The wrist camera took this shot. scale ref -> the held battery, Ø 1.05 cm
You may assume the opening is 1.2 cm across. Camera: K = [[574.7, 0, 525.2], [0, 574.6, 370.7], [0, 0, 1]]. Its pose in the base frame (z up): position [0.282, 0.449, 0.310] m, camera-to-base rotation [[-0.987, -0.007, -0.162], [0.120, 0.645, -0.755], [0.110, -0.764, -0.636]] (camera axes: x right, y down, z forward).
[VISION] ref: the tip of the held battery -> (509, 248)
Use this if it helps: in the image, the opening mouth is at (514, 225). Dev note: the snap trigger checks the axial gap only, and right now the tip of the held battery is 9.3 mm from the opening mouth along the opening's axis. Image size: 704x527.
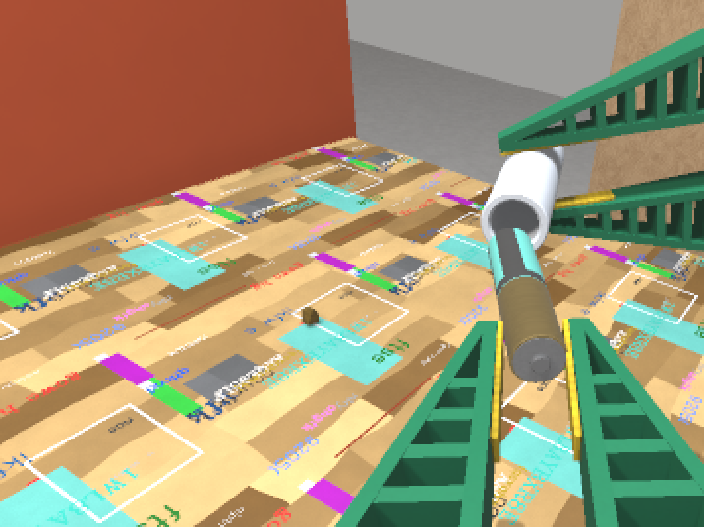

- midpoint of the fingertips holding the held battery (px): (533, 332)
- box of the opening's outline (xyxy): [490, 201, 538, 247]
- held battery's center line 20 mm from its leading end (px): (521, 291)
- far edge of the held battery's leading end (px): (503, 267)
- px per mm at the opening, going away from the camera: 3.8
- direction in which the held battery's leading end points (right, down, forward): [-0.14, -0.61, 0.78]
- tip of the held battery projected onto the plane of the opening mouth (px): (515, 231)

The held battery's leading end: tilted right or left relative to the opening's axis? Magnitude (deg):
14 degrees left

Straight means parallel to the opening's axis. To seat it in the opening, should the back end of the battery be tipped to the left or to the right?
left

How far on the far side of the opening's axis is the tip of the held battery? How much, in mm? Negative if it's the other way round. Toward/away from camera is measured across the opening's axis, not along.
1.4

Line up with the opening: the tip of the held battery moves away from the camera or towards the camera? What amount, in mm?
1.4 mm towards

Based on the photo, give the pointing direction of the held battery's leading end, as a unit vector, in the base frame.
[0.01, -1.00, -0.04]

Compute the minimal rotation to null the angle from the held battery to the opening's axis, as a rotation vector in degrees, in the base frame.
[-1, 1, -15]
